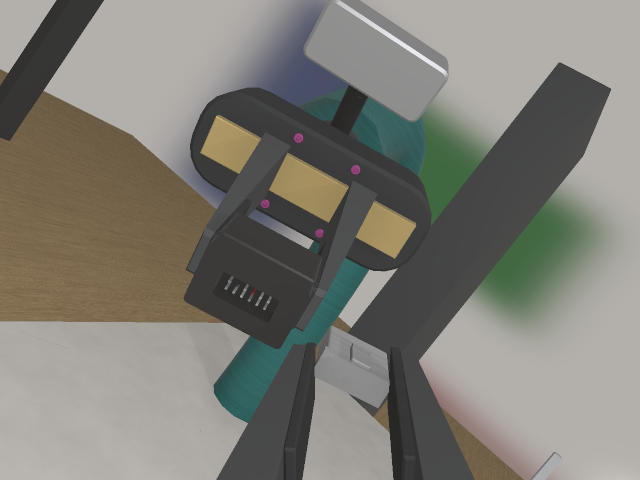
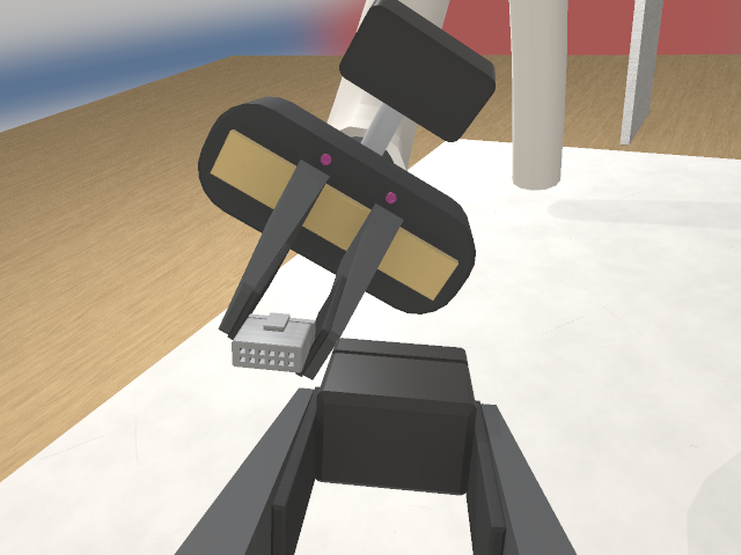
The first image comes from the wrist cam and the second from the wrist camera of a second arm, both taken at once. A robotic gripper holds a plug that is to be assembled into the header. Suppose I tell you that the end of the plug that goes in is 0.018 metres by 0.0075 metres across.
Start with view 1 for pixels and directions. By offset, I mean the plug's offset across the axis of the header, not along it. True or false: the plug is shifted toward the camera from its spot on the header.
False
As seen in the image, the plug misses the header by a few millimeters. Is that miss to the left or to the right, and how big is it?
To the right, 33.3 mm
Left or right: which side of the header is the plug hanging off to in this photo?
right
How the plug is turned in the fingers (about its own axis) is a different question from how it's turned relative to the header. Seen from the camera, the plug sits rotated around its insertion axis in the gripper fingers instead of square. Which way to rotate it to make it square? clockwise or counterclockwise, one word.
counterclockwise
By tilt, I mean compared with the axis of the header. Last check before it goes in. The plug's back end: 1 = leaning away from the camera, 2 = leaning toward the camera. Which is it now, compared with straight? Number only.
2
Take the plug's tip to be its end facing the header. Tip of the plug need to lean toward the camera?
Yes
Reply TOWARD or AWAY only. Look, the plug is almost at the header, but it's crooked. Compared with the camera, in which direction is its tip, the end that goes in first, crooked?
AWAY
